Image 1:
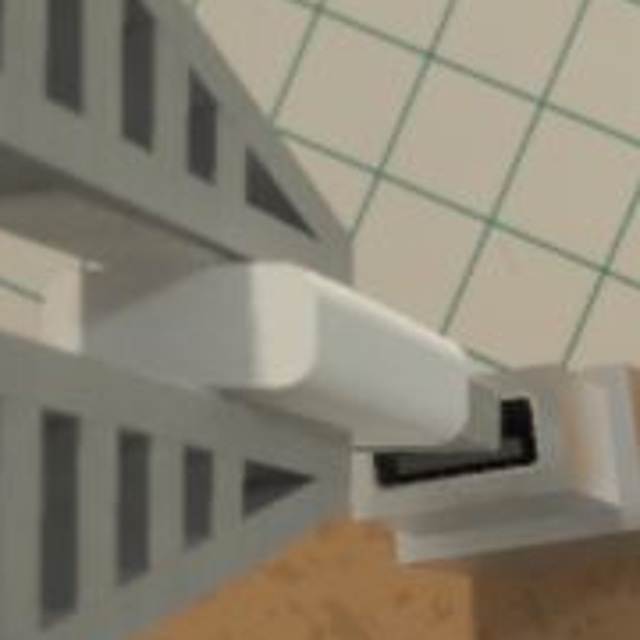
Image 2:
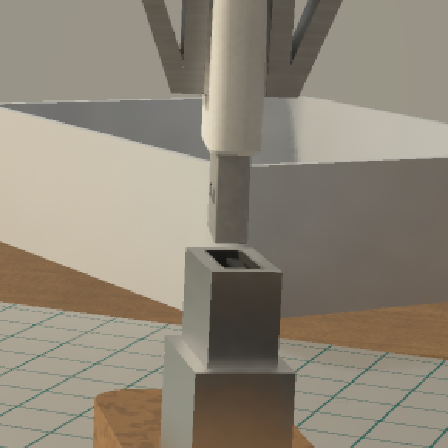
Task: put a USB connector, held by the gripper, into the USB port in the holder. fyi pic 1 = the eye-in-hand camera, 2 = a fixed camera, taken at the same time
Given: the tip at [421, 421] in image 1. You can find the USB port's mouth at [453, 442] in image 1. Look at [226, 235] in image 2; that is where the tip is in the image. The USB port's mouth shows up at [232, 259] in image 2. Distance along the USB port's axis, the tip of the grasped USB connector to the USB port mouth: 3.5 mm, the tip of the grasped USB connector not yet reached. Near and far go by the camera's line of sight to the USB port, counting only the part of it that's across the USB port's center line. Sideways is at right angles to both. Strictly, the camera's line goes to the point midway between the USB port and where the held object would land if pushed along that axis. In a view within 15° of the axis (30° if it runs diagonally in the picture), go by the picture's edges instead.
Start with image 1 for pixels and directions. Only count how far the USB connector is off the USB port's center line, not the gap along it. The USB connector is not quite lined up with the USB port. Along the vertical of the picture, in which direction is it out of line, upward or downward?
Upward
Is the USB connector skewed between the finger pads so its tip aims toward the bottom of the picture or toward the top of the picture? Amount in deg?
0 degrees
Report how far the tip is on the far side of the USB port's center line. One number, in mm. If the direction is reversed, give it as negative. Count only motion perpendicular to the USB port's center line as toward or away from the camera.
1
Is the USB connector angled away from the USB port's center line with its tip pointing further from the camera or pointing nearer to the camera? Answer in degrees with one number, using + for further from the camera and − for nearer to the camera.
-1
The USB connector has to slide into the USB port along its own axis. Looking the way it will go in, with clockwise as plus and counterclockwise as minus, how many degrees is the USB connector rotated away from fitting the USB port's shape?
+8°
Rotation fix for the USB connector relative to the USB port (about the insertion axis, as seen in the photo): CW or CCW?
CCW
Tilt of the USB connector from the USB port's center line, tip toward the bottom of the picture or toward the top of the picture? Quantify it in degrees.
0 degrees
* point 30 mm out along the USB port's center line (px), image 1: [270, 375]
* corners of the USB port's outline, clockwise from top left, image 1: [368, 421], [530, 395], [539, 464], [377, 489]
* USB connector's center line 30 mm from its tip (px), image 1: [220, 343]
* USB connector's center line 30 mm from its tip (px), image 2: [236, 13]
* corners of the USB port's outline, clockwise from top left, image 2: [204, 250], [240, 250], [262, 268], [224, 268]
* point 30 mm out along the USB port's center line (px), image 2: [243, 38]
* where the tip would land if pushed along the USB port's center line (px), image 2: [225, 260]
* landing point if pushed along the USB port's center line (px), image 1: [439, 428]
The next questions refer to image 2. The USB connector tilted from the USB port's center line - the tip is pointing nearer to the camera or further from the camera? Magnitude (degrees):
further, 1 degree
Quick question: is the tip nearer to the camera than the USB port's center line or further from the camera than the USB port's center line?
nearer
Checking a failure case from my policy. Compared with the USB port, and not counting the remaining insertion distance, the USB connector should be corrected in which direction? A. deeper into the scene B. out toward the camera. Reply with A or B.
A
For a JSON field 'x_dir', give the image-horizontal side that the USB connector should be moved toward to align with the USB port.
right
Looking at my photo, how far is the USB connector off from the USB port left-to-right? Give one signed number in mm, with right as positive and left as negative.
-1 mm
